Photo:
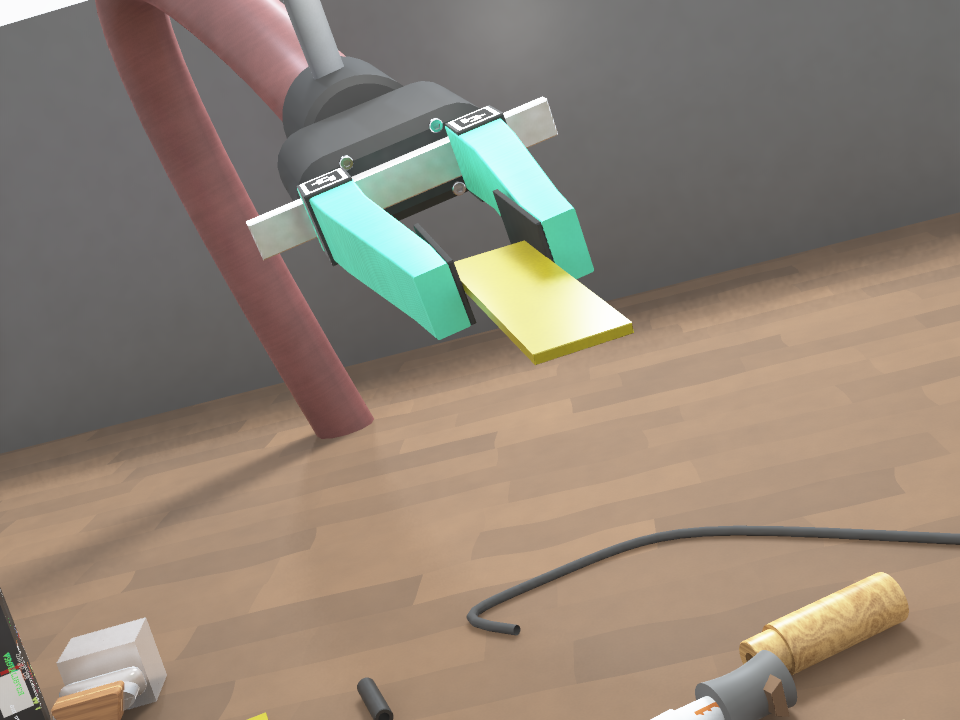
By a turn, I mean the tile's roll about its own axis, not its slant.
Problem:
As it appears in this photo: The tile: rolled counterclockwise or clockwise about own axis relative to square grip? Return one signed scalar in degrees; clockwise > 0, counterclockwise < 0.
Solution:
7
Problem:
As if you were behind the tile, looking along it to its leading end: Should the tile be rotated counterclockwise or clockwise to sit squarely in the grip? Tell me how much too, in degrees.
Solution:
clockwise, 7°
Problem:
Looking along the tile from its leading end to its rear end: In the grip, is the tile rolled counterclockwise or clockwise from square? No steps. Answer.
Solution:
clockwise
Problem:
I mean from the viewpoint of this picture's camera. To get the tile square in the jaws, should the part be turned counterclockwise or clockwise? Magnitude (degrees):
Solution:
counterclockwise, 7°
